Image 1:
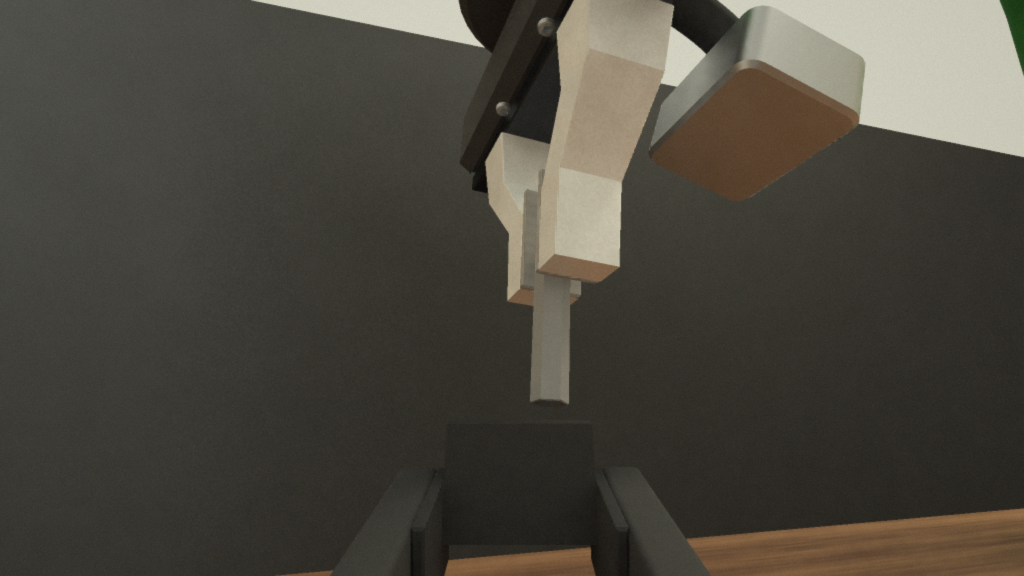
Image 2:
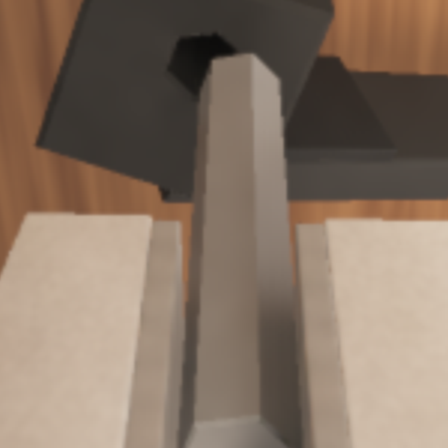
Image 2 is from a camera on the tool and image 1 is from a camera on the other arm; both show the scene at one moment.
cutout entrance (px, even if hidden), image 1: x=536, y=428
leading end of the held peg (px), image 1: x=549, y=403
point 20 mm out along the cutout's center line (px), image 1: x=535, y=343
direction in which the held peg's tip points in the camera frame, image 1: [-0.05, 0.92, -0.38]
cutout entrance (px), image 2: x=204, y=67
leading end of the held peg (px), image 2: x=239, y=85
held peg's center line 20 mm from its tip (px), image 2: x=239, y=231
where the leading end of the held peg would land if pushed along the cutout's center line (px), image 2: x=240, y=56
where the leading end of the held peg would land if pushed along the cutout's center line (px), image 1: x=549, y=426

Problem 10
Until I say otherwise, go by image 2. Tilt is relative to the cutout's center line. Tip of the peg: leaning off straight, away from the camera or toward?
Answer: Away

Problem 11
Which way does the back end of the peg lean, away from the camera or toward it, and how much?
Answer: Toward the camera, 3 degrees.

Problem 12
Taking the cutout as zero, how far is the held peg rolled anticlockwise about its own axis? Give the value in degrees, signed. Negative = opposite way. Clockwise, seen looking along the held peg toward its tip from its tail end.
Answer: 1

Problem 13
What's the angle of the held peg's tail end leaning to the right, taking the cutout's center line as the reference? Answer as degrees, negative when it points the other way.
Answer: 1

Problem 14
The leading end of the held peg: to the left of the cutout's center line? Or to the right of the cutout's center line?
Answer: right

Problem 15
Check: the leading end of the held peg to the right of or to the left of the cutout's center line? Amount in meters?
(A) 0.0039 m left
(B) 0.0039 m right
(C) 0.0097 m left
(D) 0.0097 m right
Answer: B

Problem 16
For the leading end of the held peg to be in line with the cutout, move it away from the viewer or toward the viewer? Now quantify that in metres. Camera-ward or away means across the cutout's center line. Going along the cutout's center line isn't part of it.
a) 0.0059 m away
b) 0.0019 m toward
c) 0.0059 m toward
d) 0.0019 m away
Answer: d

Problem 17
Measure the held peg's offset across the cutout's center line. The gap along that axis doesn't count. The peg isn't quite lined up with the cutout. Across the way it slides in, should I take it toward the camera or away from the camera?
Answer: away

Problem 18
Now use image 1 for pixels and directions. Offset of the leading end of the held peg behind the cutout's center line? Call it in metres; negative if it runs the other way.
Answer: -0.0032

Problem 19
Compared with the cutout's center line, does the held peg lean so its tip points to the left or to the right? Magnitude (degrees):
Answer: 3 deg left

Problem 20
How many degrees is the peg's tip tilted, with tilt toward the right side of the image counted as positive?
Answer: -3°

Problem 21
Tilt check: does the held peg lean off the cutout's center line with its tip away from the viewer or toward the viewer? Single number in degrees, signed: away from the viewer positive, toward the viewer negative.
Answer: 0
